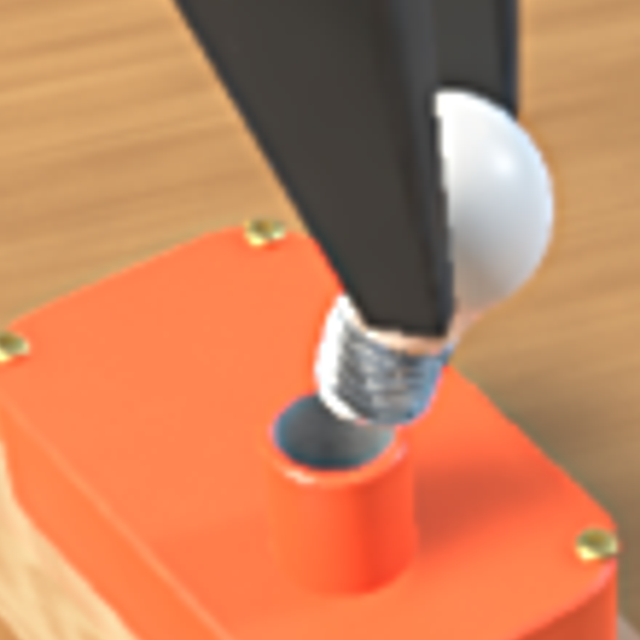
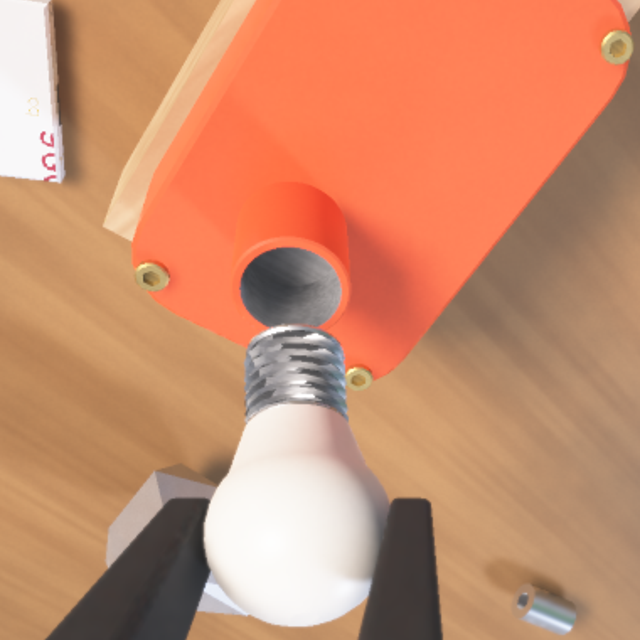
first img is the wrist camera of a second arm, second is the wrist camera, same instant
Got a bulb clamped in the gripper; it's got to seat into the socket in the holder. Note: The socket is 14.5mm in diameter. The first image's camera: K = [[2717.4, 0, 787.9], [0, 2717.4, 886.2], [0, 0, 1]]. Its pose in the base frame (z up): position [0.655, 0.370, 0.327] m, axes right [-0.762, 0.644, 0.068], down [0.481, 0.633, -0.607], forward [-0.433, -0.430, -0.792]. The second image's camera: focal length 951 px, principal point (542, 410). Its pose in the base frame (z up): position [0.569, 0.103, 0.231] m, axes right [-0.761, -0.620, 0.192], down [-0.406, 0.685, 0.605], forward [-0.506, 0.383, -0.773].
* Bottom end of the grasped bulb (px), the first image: (372, 385)
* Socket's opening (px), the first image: (334, 430)
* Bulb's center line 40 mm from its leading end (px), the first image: (471, 130)
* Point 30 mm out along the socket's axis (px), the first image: (315, 224)
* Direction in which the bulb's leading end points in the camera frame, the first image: [-0.37, 0.51, 0.78]
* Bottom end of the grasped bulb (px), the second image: (294, 351)
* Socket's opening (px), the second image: (291, 291)
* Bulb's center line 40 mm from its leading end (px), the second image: (304, 614)
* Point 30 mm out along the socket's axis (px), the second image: (288, 415)
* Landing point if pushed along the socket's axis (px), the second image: (295, 320)
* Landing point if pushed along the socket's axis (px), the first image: (376, 439)
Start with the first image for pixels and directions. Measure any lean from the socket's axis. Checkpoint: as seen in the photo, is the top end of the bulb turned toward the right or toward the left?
right
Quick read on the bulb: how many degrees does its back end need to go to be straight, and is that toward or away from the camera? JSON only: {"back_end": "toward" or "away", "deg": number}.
{"back_end": "away", "deg": 7}
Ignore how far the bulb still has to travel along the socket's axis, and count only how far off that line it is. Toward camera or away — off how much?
1.9 mm toward the camera.
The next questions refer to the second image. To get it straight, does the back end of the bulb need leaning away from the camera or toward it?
Toward the camera
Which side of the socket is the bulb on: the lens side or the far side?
the far side
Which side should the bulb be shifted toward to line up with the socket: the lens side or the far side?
the lens side
